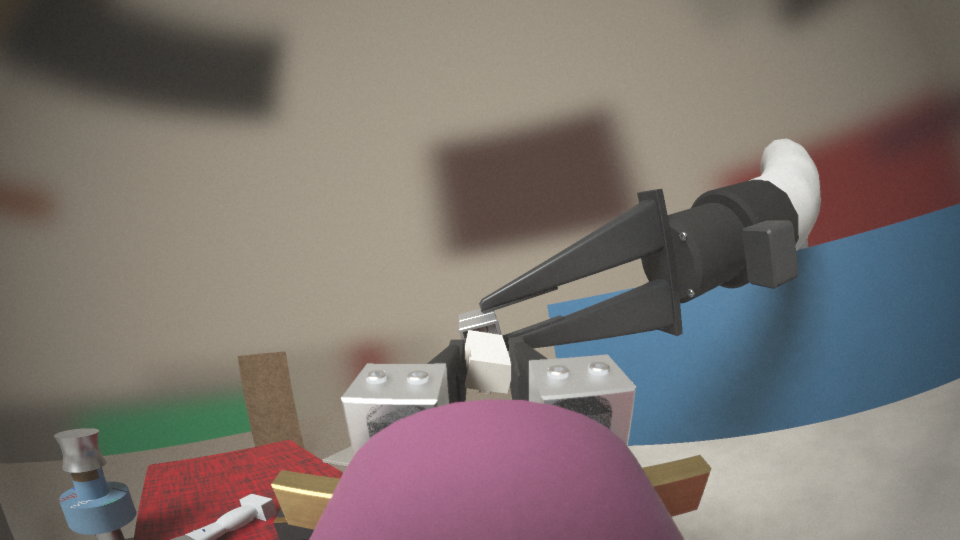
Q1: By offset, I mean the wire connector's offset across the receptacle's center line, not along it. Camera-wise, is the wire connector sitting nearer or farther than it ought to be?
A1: nearer
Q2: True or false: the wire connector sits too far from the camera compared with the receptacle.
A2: False
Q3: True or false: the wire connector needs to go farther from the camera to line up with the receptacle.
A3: True
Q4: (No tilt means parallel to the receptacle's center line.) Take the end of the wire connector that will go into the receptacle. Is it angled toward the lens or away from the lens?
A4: Toward the lens
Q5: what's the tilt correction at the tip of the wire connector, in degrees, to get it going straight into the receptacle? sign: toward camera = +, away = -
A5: -4.3°
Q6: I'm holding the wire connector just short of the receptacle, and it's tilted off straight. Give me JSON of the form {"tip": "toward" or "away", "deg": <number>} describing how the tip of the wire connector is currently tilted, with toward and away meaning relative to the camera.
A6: {"tip": "toward", "deg": 4.3}
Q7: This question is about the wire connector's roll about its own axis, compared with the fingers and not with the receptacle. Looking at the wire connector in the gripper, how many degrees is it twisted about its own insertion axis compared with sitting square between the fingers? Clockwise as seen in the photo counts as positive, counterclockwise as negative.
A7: 13.5°
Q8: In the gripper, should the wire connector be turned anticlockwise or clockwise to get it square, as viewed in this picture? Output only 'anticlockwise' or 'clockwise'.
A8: anticlockwise
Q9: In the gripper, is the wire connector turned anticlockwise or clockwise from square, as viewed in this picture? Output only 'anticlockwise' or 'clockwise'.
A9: clockwise
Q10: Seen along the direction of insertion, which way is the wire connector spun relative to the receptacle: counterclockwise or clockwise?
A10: It's spun clockwise.
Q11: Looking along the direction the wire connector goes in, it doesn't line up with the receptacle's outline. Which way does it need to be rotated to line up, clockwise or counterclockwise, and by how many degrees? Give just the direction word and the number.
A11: counterclockwise 25.0
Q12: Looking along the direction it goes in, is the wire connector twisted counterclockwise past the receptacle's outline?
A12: No.
